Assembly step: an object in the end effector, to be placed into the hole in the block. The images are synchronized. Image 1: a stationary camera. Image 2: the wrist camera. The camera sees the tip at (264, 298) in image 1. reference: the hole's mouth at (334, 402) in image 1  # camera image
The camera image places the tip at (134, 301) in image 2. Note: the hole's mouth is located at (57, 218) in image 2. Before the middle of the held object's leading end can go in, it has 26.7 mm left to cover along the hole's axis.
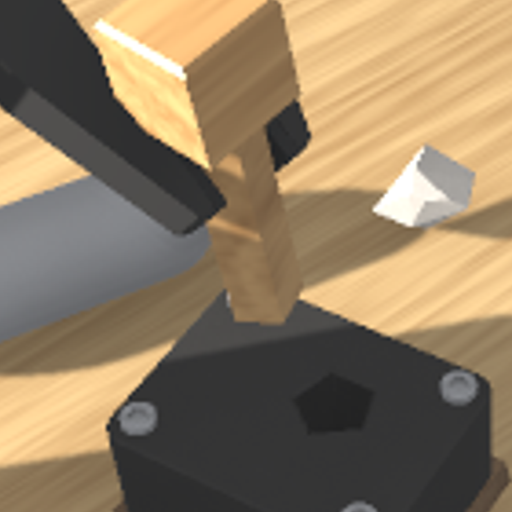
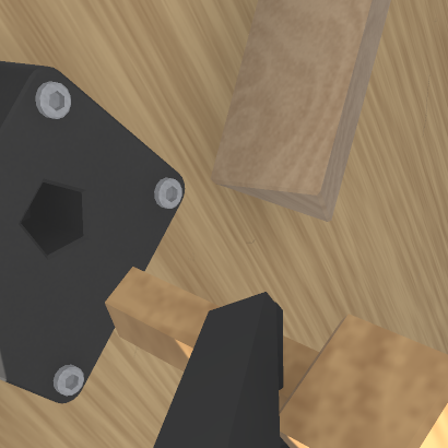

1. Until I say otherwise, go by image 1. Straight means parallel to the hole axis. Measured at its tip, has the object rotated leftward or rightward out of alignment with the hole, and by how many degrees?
Rightward, 5°

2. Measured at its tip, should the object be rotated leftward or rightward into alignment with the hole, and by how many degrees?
Leftward, 5°

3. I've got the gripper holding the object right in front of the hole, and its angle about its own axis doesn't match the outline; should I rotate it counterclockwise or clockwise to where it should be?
Rotate it 11° counterclockwise.

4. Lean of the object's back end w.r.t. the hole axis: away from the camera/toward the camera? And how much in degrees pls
Toward, 2 deg

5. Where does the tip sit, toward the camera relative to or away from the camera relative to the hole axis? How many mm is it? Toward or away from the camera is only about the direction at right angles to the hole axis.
Away, 2.0 mm

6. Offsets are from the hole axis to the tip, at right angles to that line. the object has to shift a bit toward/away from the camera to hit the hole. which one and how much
toward, 2.0 mm

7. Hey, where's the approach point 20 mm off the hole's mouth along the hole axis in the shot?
(325, 326)

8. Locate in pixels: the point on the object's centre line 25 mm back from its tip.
(236, 196)

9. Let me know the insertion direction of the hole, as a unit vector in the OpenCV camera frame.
[0.03, 0.67, 0.74]

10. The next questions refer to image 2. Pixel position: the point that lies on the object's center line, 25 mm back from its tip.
(234, 351)

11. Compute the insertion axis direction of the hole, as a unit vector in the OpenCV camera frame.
[-0.72, -0.29, 0.63]

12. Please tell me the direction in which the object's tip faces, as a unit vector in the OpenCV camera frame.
[-0.74, -0.36, 0.56]

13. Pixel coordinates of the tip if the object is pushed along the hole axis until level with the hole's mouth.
(53, 267)

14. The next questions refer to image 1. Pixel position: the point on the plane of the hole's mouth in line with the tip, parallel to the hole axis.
(279, 400)
